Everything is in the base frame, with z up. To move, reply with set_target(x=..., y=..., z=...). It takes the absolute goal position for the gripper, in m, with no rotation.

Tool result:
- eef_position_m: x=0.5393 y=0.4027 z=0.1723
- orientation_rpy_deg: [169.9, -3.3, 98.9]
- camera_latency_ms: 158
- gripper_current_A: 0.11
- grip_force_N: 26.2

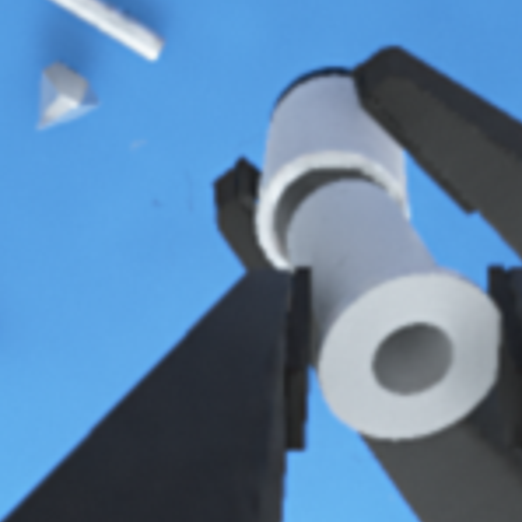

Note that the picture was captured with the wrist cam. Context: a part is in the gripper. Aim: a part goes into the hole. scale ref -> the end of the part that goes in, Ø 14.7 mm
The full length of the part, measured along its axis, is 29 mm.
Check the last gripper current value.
0.11 A
